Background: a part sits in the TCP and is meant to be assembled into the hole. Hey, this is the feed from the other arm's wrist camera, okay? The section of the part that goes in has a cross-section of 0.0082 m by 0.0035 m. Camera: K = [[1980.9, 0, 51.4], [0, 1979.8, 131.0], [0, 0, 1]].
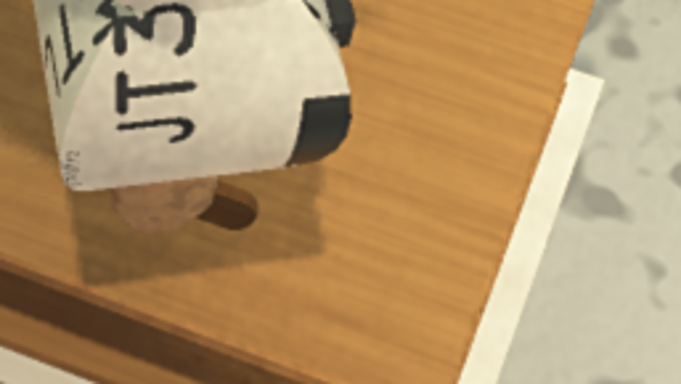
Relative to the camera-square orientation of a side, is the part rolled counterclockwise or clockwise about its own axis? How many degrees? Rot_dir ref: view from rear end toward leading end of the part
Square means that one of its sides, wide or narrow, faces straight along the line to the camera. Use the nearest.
16° counterclockwise

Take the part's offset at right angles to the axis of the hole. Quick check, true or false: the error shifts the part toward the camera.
True

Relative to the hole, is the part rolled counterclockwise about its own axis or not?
Yes

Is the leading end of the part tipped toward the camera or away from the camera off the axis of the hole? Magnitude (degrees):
0°

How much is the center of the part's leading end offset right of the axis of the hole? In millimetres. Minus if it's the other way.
-3.9

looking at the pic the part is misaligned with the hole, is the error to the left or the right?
to the left

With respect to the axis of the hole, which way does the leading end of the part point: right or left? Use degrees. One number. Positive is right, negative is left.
-4

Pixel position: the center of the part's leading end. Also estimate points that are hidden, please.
(158, 220)

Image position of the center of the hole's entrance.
(207, 199)

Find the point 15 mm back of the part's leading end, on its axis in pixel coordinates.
(170, 126)

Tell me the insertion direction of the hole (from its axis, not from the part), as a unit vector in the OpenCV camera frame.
[0.05, 0.49, 0.87]

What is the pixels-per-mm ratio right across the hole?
12.3

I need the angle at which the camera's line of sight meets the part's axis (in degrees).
28

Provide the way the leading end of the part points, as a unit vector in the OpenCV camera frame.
[-0.01, 0.50, 0.87]

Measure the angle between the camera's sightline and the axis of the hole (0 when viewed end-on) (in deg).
28

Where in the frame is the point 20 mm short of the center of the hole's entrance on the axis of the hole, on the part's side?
(211, 71)

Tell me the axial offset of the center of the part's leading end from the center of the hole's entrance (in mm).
3.0

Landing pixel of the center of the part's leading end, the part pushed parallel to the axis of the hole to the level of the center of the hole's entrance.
(158, 237)

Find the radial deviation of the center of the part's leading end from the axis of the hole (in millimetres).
5.3

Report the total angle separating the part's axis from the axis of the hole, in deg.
4
